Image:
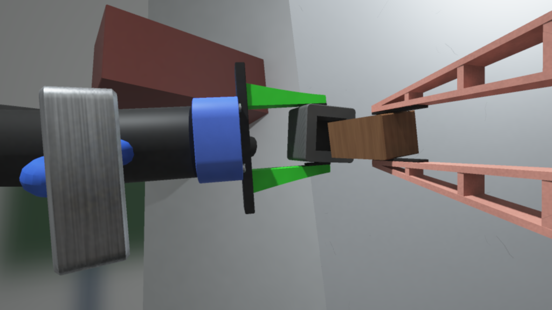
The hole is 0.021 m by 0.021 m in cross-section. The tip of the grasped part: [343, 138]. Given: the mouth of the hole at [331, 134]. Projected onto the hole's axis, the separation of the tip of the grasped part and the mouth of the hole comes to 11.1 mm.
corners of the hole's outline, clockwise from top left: [317, 115], [346, 118], [345, 151], [315, 150]
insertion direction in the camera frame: [-0.36, -0.02, 0.93]
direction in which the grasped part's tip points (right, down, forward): [-0.37, -0.02, 0.93]
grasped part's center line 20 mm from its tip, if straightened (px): [366, 136]
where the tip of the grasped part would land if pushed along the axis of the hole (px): [333, 138]
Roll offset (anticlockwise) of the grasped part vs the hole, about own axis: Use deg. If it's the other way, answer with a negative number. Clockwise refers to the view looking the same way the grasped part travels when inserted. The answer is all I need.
10.5
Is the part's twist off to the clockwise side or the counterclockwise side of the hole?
counterclockwise
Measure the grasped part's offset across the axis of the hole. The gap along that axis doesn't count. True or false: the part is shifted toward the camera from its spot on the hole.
False
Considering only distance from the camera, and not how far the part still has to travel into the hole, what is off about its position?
It is too far from the camera
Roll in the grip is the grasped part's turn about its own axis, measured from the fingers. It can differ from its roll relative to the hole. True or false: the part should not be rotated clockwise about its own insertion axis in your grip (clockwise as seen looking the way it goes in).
False
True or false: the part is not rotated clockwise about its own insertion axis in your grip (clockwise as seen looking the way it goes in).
True
